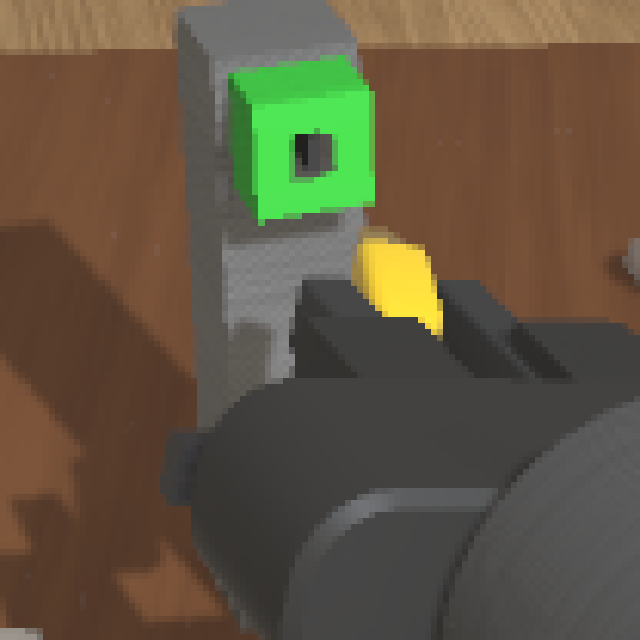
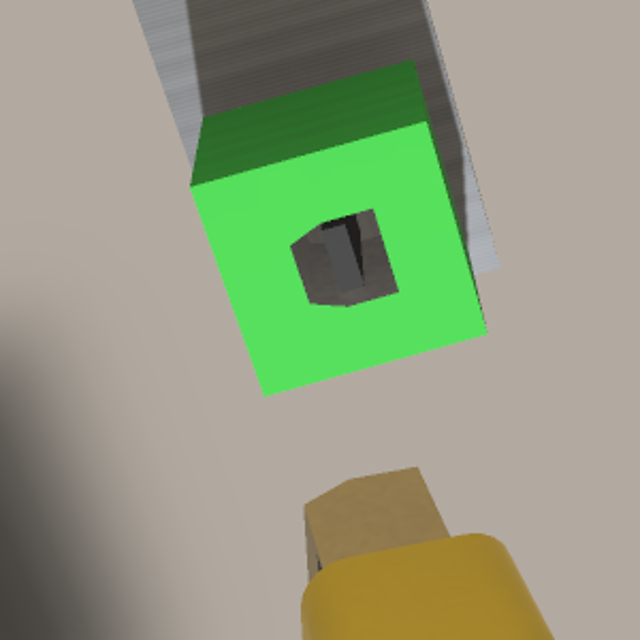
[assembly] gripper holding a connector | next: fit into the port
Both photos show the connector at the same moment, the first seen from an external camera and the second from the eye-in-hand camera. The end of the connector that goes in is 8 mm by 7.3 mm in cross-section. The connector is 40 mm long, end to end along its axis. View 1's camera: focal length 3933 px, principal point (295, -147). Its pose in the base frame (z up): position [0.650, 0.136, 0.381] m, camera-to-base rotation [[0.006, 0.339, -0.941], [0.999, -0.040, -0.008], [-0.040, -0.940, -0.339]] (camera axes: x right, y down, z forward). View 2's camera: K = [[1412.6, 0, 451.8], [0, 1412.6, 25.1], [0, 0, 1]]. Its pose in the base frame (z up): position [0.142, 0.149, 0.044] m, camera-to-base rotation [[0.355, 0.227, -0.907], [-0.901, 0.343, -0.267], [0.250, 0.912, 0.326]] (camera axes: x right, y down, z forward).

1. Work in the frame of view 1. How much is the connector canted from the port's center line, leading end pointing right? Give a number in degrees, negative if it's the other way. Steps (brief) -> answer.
Leading end at (376, 249)
20 mm back along its center line: (390, 304)
If it were straight, that would be at (413, 300)
The difference has a component of 22.6 px left
At about 6.05 px/mm, that's 22.6 / 6.05 = 3.7 mm
Its back end leans asin(3.7 / 20) = 11° that way, so its leading end points right
=> 11
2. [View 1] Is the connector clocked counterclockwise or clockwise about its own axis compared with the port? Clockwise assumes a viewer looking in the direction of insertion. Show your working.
Across its leading end, its midline runs from (354, 246) to (397, 252)
Matched to the port, that would run from (353, 251) to (398, 248)
So it's rolled about 13° clockwise
=> Clockwise
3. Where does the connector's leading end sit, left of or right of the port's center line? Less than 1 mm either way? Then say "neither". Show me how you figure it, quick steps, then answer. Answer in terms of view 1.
Leading end at (376, 249), port at (314, 155)
Gap along the axis ≈ 37.9 mm
Pushed straight in, it lands at (310, 161)
Its miss has a component of 3.4 px left
Scale that way ≈ 5.6 px/mm
Offset = 3.4 / 5.6 = 0.6 mm
=> neither
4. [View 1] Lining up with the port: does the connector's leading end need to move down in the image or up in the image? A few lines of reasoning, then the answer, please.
Leading end at (376, 249), port at (314, 155)
Gap along the axis ≈ 37.9 mm
Pushed straight in, it lands at (310, 161)
Its miss has a component of 5.2 px down in the image
Scale that way ≈ 5.28 px/mm
Offset = 5.2 / 5.28 = 1.0 mm
=> Up
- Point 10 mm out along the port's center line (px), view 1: (330, 178)
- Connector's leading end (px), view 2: (362, 530)
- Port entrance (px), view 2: (343, 262)
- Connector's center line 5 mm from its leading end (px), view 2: (380, 579)
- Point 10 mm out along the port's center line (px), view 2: (345, 320)
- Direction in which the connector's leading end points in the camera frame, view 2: [-0.27, -0.24, 0.93]
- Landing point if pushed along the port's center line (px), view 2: (347, 251)
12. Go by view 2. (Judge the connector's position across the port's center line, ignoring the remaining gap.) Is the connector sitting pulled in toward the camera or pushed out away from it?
Pulled in toward the camera, 1.1 mm.
